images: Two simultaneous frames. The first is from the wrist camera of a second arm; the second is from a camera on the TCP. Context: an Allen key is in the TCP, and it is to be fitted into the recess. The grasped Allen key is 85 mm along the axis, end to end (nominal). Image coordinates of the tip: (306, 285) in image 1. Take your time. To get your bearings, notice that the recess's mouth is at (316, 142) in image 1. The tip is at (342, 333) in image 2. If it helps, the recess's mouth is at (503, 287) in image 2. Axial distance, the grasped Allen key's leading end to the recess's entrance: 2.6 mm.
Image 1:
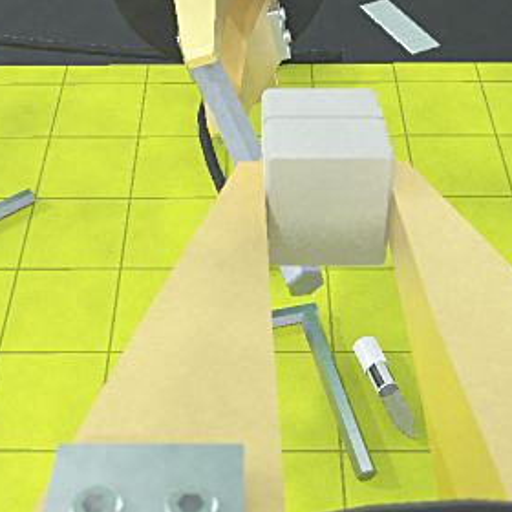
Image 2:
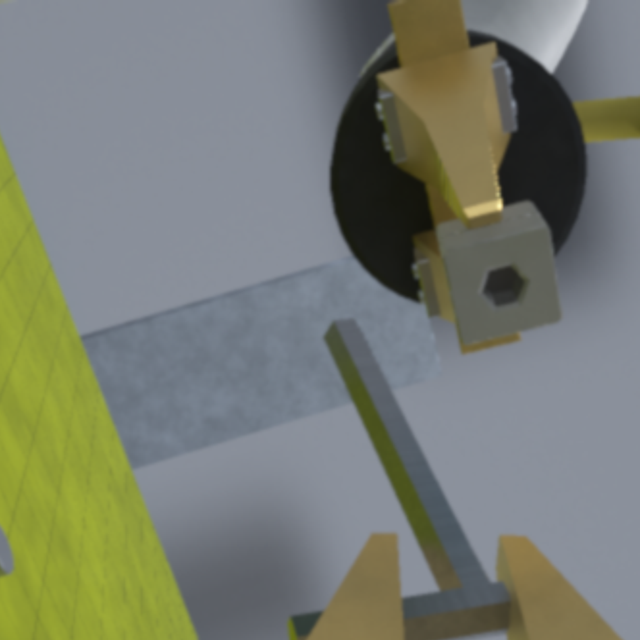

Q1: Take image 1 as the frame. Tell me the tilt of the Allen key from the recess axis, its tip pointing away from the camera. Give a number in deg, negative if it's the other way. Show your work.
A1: Tip at (306, 285)
50 mm back along its center line: (236, 131)
If it were straight, that would be at (294, 163)
The difference has a component of 44.8 px closer to the camera
At about 3.65 px/mm, that's 44.8 / 3.65 = 12.3 mm
Its tail end leans asin(12.3 / 50) = 14° that way, so its tip points farther from the camera
Answer: 14
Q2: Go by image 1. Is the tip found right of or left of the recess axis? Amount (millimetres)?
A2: 5.2 mm left
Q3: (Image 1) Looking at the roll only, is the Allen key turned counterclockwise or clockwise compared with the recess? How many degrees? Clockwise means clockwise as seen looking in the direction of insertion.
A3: 15° clockwise
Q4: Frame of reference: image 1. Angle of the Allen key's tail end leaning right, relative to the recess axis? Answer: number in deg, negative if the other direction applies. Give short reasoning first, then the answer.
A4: Tip at (306, 285)
50 mm back along its center line: (236, 131)
If it were straight, that would be at (294, 163)
The difference has a component of 51.9 px left
At about 4.15 px/mm, that's 51.9 / 4.15 = 12.5 mm
Its tail end leans asin(12.5 / 50) = 14° that way, so its tip points right
Answer: -14
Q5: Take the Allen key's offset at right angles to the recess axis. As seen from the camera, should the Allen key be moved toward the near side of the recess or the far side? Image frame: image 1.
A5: near
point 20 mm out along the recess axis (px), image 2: (516, 317)
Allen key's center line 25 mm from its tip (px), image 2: (376, 402)
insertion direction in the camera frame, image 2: [0.00, -0.52, 0.85]
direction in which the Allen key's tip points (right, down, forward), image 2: [-0.27, -0.68, 0.68]
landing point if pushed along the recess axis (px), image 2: (342, 329)
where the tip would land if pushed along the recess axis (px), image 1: (307, 292)
